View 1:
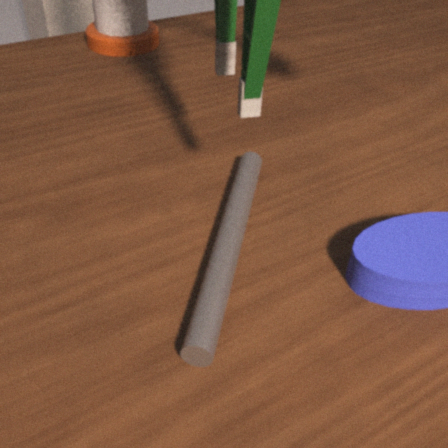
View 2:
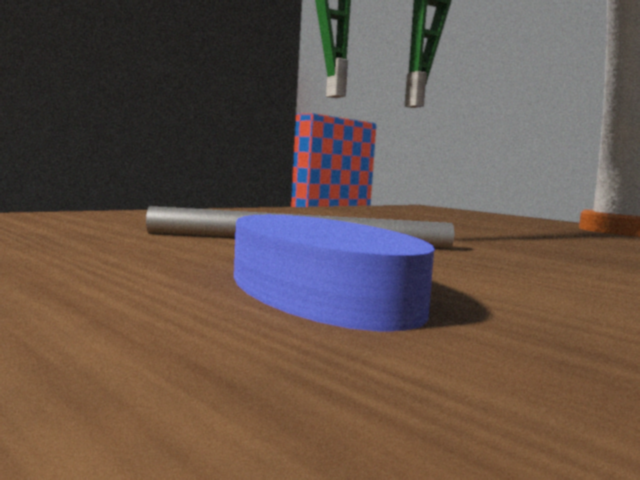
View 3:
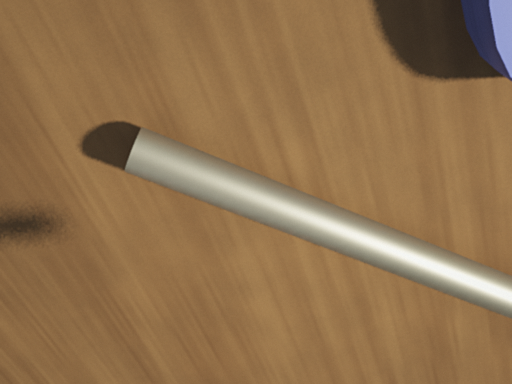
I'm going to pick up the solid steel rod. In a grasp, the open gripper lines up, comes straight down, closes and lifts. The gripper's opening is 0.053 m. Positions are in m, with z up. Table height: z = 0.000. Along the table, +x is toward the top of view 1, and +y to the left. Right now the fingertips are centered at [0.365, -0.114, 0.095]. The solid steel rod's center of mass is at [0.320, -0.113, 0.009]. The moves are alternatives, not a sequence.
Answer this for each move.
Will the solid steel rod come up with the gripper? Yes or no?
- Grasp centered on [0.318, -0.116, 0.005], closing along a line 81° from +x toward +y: Yes
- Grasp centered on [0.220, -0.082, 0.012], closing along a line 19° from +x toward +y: No
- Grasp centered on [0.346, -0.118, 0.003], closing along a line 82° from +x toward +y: Yes
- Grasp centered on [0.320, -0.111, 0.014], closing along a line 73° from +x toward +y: No
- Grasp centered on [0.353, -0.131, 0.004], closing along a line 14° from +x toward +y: No
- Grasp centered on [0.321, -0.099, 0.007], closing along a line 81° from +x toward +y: Yes
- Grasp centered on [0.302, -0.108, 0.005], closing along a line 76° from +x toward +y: Yes
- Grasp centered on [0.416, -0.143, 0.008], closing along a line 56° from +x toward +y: No
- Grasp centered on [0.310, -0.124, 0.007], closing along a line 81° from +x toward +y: Yes
